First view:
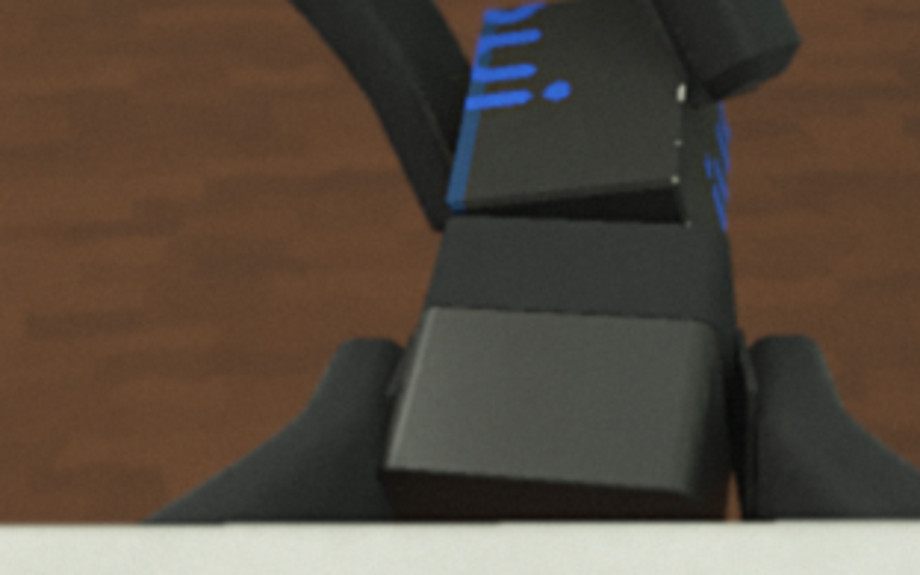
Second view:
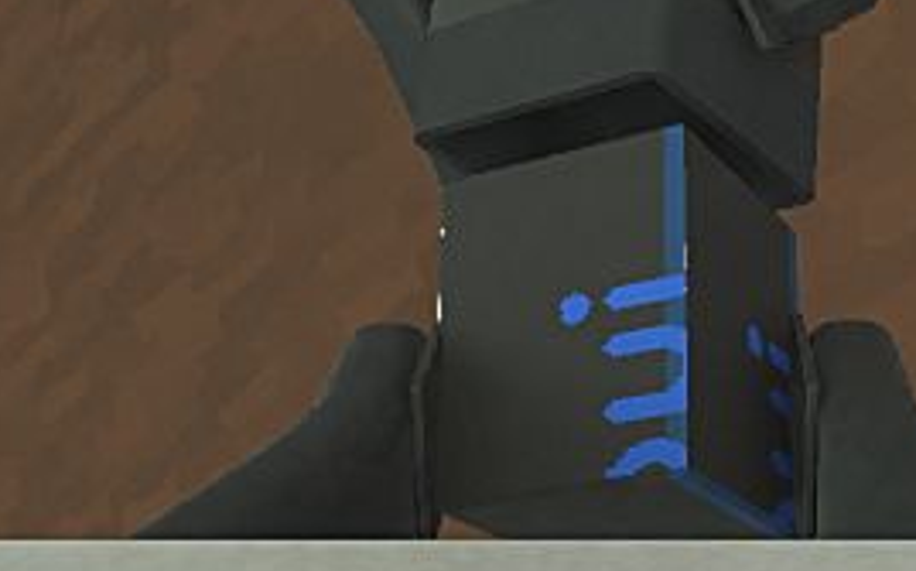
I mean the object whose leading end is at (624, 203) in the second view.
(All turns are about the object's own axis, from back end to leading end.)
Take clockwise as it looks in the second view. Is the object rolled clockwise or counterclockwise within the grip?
counterclockwise
